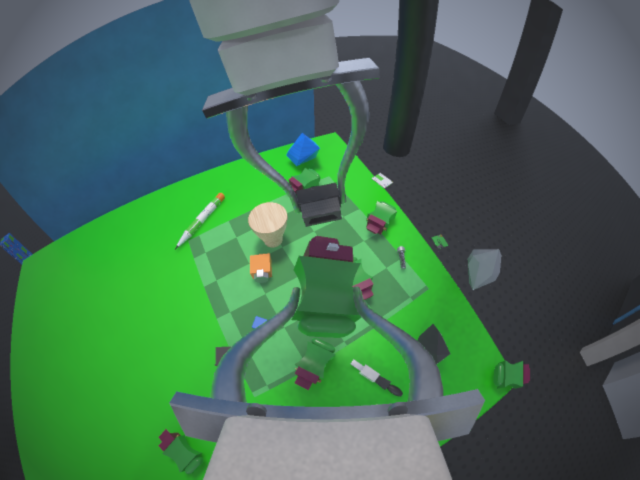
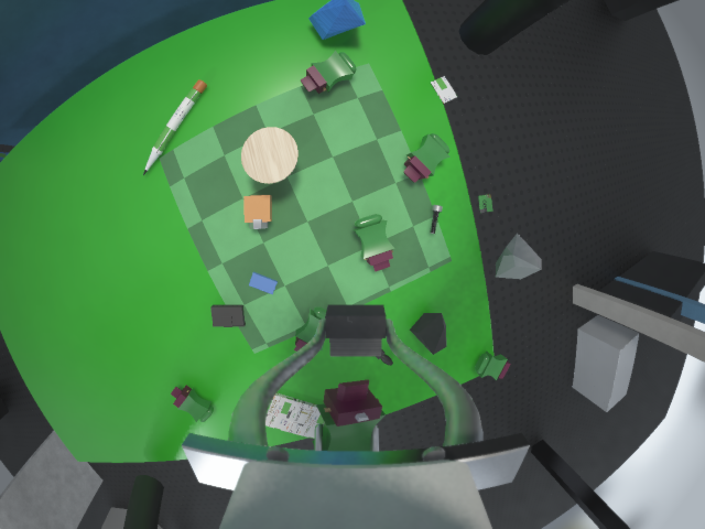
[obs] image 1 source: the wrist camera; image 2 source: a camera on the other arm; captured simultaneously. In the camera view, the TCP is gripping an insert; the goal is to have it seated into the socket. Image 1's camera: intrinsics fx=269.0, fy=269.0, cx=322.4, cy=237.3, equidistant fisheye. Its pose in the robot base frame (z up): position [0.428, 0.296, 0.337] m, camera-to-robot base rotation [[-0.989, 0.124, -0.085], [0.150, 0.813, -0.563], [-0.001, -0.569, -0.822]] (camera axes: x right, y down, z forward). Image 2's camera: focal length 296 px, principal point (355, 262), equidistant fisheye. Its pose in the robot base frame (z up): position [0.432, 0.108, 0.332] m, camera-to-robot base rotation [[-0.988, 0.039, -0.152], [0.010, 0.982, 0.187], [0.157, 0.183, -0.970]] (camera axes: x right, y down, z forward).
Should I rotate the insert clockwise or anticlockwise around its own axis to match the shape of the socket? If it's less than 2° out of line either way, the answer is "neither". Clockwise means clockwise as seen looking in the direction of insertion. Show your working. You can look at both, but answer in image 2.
Across its leading end, its midline runs from (341, 385) to (369, 381)
Matched to the socket, that would run from (340, 381) to (371, 384)
So it's rolled about 24° clockwise
=> Anticlockwise

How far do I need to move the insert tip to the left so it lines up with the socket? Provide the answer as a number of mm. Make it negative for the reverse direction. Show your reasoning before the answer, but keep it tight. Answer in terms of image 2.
Leading end at (355, 383), socket at (355, 351)
Gap along the axis ≈ 18.4 mm
Pushed straight in, it lands at (355, 355)
Its miss has a component of 0.1 px to the right
Scale that way ≈ 1.91 px/mm
Offset = 0.1 / 1.91 = 0.1 mm
=> 0.1

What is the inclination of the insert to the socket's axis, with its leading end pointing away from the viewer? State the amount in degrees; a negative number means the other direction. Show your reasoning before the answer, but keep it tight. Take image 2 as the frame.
Leading end at (355, 383)
50 mm back along its center line: (344, 445)
If it were straight, that would be at (355, 441)
The difference has a component of 3.8 px toward the viewer
At about 1.13 px/mm, that's 3.8 / 1.13 = 3.4 mm
Its rear end leans asin(3.4 / 50) = 4° that way, so its leading end points away from the viewer
=> 4

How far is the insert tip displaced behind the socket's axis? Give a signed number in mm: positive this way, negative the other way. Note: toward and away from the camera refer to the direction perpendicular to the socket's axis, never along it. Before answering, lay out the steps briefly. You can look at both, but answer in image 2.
Image 2: leading end at (355, 383), socket at (355, 351)
Image 1: leading end at (326, 238), socket at (322, 218)
Let g be the gap along the axis, d the offset away from image 2's camera, and s the offset to the right in image 2
s ≈ 0.0 mm
In image 2 it looks 18.0 mm out along the axis: 0.85 g - 0.53 d = 18.0
In image 1 it looks 12.7 mm out along the axis: 0.82 g + 0.57 d - 0.03 s = 12.7
Solving: g = 18.5 mm, d = -4.3 mm
=> -4.3

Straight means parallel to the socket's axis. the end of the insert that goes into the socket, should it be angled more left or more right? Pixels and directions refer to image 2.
left

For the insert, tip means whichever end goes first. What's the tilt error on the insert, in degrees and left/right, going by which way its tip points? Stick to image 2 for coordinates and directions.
8° right
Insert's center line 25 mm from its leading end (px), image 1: (326, 274)
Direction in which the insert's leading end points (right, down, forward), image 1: [0.00, -0.83, 0.55]
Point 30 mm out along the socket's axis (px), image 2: (355, 394)
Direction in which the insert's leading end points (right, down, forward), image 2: [0.14, -0.97, -0.18]
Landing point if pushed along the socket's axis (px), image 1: (321, 215)

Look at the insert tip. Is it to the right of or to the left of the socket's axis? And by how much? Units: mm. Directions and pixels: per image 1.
Left, 0.2 mm
